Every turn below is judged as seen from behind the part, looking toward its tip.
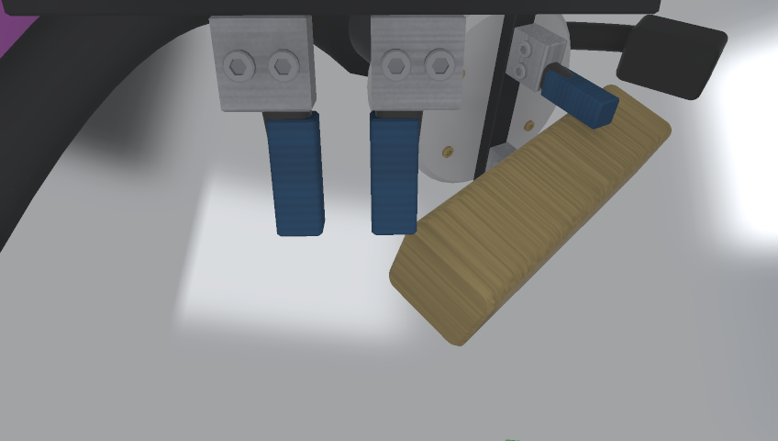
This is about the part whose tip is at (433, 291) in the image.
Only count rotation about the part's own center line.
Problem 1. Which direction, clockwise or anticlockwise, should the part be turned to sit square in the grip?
Clockwise
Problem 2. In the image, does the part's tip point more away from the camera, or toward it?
Toward
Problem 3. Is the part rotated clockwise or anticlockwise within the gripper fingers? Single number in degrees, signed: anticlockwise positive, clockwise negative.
15
